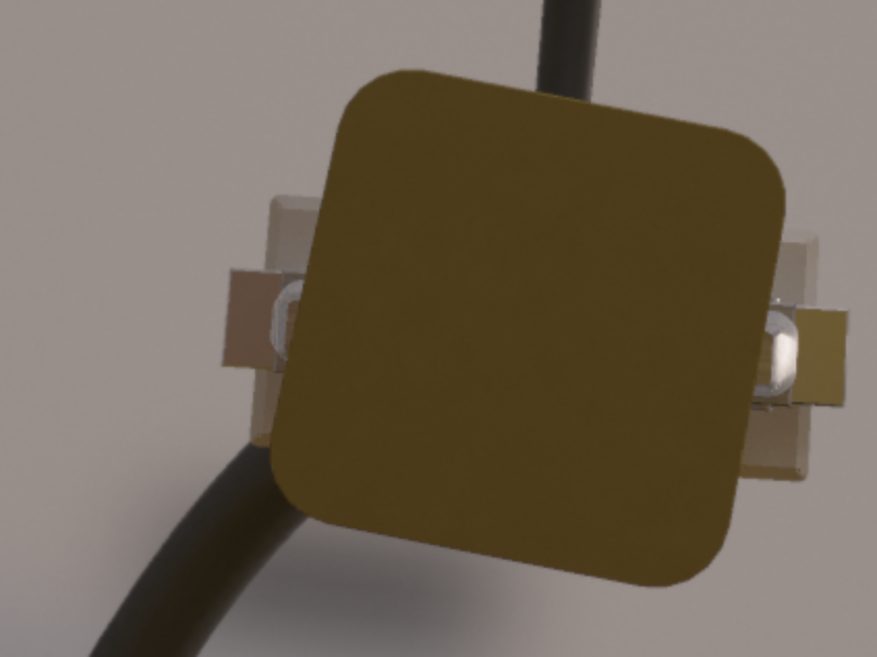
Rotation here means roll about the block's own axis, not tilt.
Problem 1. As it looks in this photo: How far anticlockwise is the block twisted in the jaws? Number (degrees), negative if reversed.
-7
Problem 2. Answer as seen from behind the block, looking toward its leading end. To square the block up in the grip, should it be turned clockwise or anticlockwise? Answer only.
clockwise
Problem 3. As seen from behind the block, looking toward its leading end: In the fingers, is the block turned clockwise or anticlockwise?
anticlockwise
